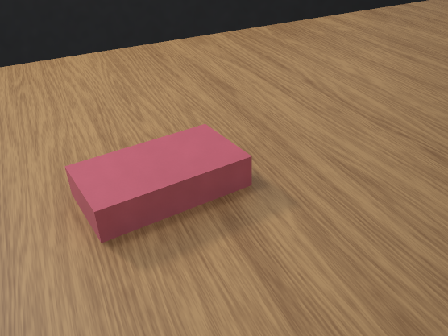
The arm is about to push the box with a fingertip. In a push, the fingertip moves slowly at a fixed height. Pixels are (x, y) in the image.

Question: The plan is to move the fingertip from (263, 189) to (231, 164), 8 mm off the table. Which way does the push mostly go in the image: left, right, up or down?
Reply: left

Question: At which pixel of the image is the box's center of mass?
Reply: (159, 175)

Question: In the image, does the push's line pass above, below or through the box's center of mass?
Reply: Above it

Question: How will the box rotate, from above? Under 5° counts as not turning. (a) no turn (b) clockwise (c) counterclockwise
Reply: c
